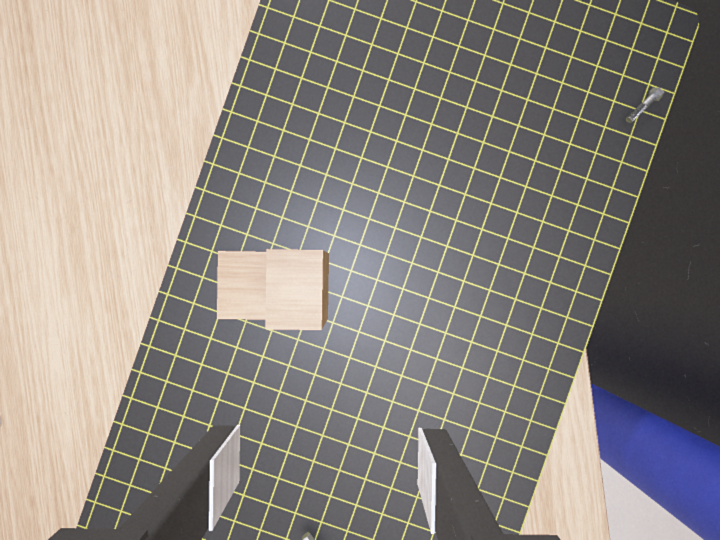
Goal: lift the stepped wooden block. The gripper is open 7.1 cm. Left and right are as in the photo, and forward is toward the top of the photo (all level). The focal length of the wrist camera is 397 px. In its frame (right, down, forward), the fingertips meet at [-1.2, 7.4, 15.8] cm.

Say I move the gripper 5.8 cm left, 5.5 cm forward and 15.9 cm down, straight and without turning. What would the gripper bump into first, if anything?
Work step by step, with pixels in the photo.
Path of the gripper's tip: [329, 454] to [270, 292]
Height above the table: 17.7 cm to 1.8 cm
After 15.1 cm, a finger hits the stepped wooden block at [322, 292].
Answer: The stepped wooden block
